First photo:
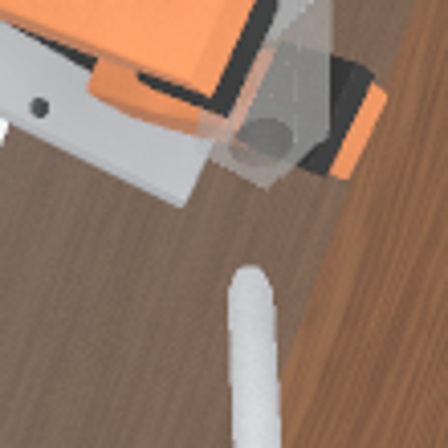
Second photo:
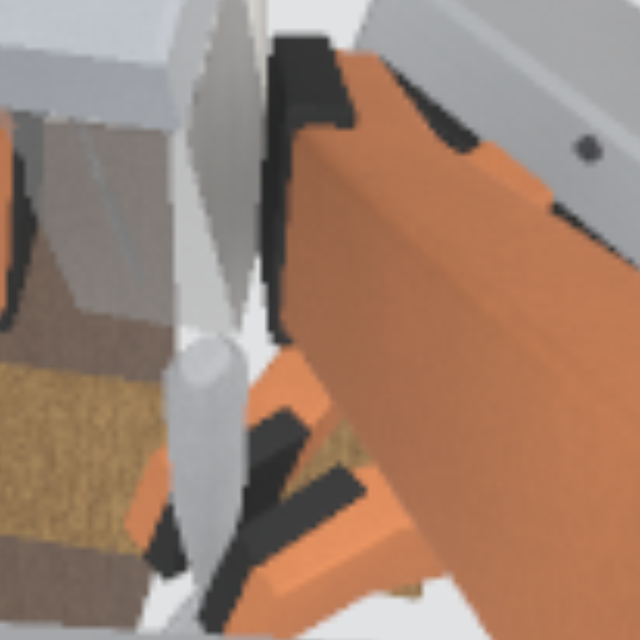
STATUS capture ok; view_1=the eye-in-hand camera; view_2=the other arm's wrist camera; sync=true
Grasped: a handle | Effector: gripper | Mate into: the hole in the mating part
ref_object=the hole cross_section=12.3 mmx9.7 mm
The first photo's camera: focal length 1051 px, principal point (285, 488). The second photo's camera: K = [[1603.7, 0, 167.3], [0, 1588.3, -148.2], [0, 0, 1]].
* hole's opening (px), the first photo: (261, 143)
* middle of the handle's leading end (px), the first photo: (249, 276)
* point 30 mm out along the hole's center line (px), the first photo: (252, 288)
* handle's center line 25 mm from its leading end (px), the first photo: (256, 417)
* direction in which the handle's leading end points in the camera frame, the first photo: [-0.05, -0.93, 0.35]
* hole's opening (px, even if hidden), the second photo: (180, 235)
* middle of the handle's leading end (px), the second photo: (205, 360)
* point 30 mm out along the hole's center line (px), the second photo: (217, 358)
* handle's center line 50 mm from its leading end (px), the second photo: (208, 503)
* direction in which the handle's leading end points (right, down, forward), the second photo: [-0.03, -0.63, -0.78]
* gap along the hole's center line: 26.5 mm
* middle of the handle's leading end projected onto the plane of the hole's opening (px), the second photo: (170, 251)
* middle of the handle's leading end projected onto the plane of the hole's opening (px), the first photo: (257, 150)

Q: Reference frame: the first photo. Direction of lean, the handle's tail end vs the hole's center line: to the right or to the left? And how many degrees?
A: right, 5°

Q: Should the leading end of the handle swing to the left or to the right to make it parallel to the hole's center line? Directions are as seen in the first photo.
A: right

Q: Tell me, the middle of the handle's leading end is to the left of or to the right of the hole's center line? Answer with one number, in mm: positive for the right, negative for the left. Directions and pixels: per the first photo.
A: -0.6

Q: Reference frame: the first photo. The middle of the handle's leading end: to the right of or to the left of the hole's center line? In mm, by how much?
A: left, 0.6 mm

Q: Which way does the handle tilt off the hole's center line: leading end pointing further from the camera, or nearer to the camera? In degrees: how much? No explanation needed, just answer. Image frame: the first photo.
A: nearer, 4°

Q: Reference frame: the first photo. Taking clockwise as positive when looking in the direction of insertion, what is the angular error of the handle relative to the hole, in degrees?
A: -36°

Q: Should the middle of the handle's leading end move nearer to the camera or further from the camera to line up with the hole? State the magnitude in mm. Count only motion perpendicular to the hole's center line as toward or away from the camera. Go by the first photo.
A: nearer, 1.8 mm

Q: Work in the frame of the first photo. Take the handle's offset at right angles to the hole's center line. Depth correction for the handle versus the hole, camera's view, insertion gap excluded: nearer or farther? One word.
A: nearer

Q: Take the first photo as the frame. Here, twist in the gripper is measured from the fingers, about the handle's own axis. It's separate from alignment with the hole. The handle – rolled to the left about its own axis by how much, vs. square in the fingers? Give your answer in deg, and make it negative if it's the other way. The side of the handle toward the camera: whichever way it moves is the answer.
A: 0
